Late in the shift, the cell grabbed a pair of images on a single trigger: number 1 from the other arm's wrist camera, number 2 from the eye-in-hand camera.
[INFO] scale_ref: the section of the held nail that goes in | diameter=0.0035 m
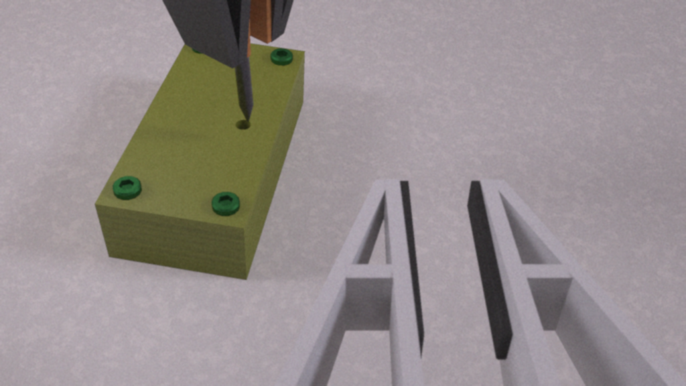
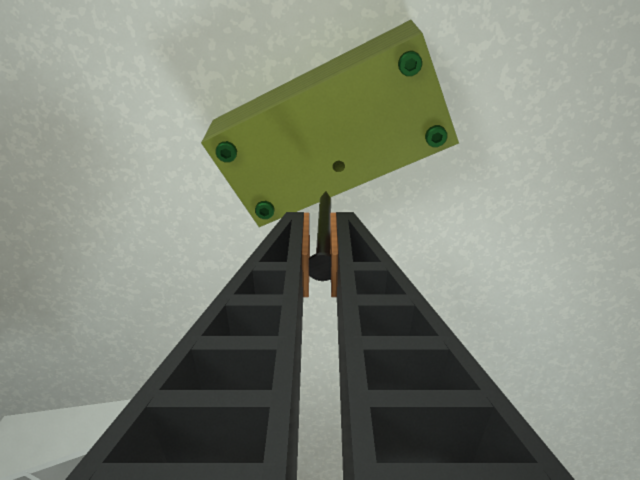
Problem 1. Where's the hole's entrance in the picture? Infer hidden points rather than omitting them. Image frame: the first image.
[243, 124]

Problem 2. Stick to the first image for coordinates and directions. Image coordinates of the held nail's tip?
[248, 121]

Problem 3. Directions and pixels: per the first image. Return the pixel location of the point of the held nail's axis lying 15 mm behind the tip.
[242, 69]

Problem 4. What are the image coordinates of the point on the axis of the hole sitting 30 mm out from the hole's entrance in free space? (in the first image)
[238, 20]

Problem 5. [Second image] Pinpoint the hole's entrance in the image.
[338, 166]

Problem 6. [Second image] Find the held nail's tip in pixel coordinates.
[325, 191]

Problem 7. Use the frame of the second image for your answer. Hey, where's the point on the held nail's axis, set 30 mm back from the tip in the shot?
[323, 248]

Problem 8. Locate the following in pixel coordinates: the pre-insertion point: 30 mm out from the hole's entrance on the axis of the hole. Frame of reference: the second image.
[342, 220]

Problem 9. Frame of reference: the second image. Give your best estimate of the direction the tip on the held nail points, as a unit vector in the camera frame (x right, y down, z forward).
[0.03, -0.55, 0.83]

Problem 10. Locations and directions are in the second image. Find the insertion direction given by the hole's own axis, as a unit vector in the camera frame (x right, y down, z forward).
[0.00, -0.59, 0.81]

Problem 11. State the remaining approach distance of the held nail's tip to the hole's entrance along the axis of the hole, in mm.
6.4 mm

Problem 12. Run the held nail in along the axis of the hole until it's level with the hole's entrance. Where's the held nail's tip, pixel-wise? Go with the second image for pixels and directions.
[325, 181]

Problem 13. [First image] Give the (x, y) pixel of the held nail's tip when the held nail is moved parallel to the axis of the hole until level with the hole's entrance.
[248, 141]

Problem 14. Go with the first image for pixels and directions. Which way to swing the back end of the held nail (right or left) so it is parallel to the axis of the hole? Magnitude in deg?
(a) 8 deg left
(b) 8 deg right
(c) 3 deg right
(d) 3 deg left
c

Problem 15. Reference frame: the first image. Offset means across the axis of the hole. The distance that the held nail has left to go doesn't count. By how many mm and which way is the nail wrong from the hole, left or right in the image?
1.2 mm right

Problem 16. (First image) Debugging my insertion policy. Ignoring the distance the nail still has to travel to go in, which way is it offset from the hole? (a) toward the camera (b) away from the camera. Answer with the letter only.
a

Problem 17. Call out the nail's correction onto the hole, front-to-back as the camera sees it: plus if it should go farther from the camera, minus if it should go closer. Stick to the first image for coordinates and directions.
+6.4 mm

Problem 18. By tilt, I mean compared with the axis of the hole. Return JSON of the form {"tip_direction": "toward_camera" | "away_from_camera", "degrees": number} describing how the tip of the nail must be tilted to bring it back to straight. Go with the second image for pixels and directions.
{"tip_direction": "toward_camera", "degrees": 2}

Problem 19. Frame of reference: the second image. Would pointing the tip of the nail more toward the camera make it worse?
No
